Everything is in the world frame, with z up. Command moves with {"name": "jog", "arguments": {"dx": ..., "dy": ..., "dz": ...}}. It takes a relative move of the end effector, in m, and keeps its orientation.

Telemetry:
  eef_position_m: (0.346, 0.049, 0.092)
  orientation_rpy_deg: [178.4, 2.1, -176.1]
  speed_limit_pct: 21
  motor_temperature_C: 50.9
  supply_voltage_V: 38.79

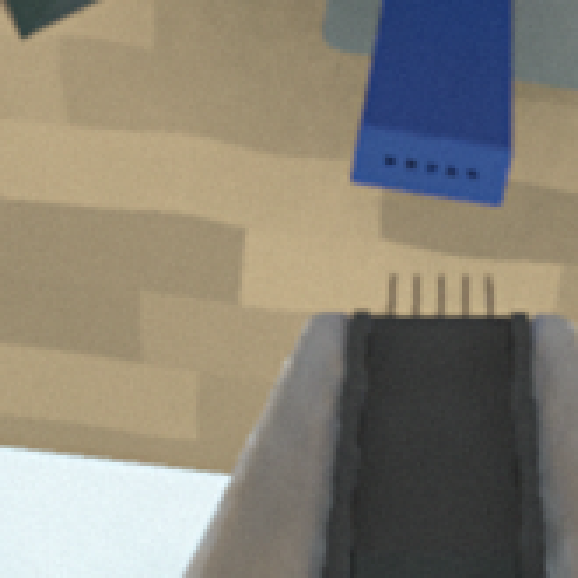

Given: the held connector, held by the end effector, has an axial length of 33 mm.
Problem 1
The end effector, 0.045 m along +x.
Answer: {"name": "jog", "arguments": {"dx": 0.045, "dy": 0.000, "dz": 0.000}}
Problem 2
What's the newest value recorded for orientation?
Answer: [178.4, 2.1, -176.1]
